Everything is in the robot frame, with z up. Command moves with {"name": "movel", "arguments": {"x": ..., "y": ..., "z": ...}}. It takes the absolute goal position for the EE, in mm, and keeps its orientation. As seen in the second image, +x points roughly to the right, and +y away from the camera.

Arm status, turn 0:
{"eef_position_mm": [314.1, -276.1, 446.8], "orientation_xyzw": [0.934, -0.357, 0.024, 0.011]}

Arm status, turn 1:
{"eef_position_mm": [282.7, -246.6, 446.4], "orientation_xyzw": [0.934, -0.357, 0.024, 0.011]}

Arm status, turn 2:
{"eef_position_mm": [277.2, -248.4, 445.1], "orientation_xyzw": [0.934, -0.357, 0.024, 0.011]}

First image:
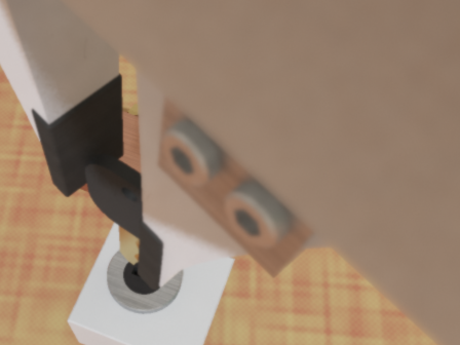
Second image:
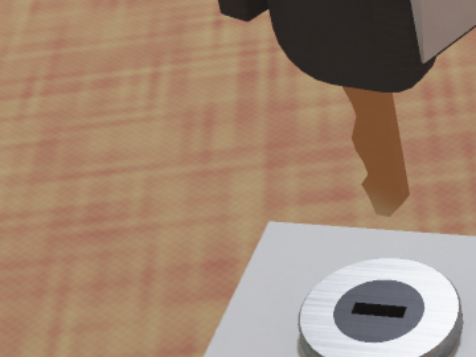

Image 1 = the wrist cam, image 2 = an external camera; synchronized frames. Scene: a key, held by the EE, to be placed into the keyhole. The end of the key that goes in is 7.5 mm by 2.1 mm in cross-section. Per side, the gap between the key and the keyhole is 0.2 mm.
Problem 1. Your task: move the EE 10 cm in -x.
{"name": "movel", "arguments": {"x": 177.2, "y": -248.4, "z": 445.1}}
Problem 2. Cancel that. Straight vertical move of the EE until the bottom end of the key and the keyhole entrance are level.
{"name": "movel", "arguments": {"x": 277.2, "y": -248.4, "z": 428.9}}
